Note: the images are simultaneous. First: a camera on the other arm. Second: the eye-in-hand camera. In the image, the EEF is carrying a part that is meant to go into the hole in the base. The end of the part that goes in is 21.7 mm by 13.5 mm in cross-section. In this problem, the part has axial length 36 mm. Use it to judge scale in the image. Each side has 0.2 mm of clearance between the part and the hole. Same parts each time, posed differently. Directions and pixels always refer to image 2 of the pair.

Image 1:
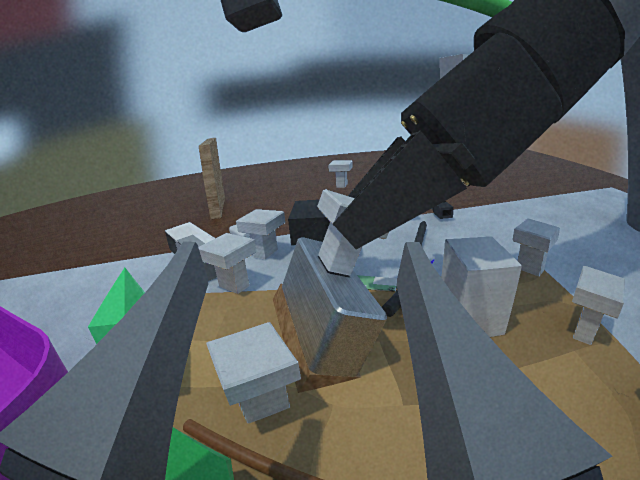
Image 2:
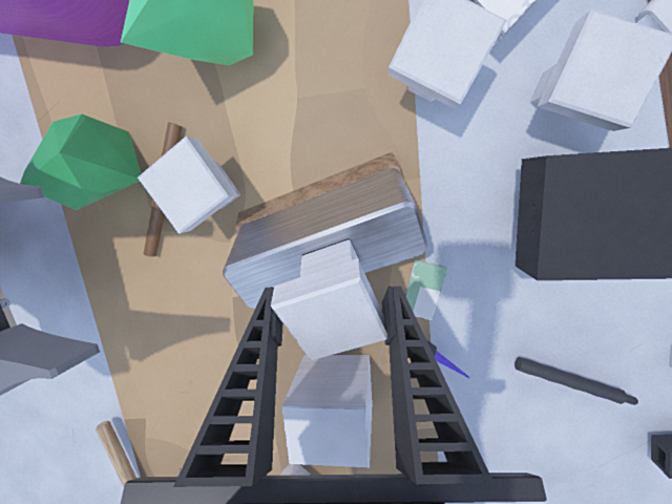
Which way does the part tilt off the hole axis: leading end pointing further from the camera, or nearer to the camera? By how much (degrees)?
0°
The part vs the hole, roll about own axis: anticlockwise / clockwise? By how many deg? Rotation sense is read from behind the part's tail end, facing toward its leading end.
0°
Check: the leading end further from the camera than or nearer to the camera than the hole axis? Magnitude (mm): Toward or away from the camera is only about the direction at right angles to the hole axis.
0.1 mm nearer
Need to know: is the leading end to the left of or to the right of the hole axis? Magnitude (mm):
0.0 mm

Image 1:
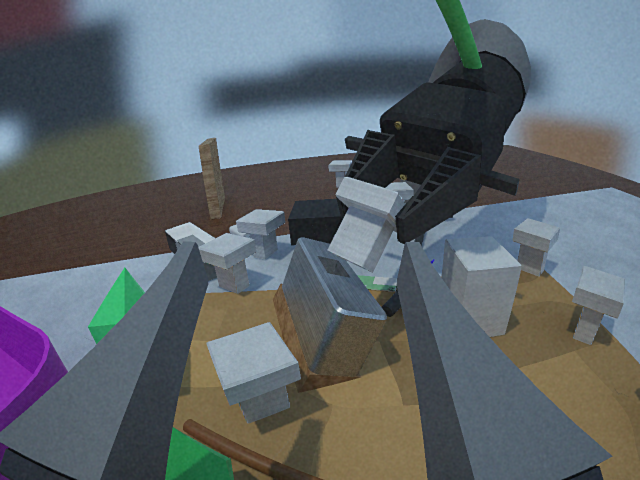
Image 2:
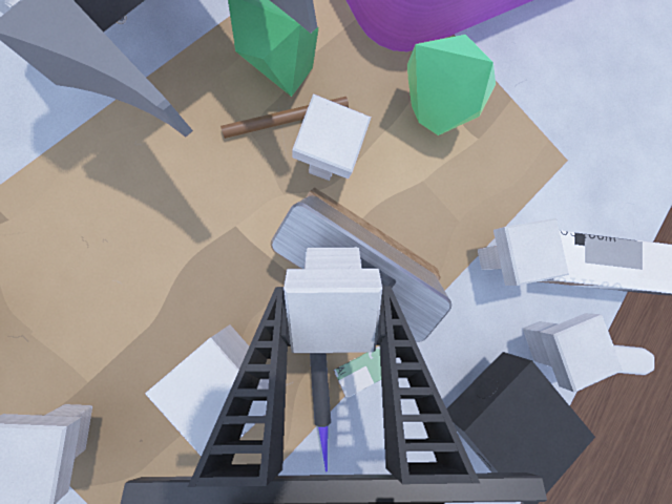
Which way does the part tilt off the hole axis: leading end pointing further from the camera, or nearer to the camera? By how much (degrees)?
19° nearer
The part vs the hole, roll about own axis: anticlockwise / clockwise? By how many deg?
32° anticlockwise
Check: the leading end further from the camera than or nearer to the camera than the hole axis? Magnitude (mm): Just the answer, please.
10.3 mm nearer
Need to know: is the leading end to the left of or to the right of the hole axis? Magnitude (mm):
16.9 mm left

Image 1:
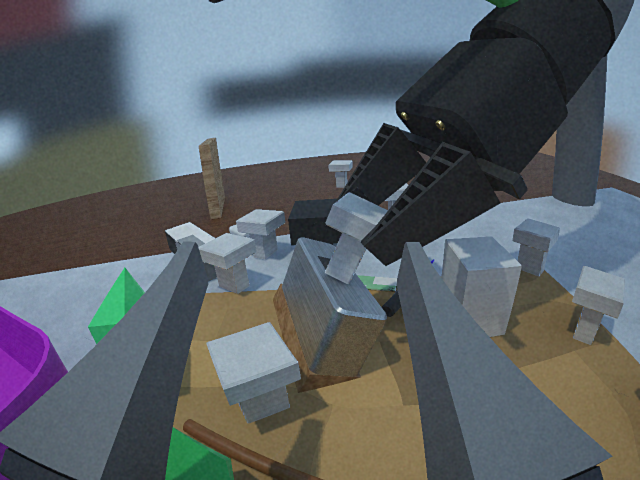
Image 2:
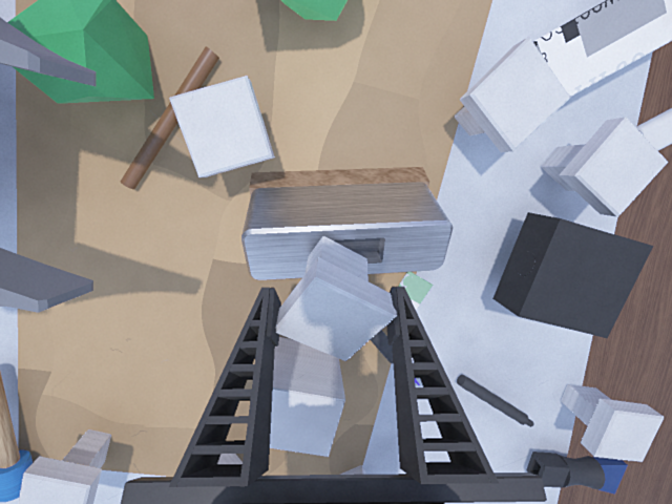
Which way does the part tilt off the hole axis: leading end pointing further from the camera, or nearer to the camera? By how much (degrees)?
2° further
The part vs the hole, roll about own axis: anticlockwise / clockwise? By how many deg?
31° clockwise
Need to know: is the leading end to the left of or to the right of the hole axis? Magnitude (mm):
9.2 mm left
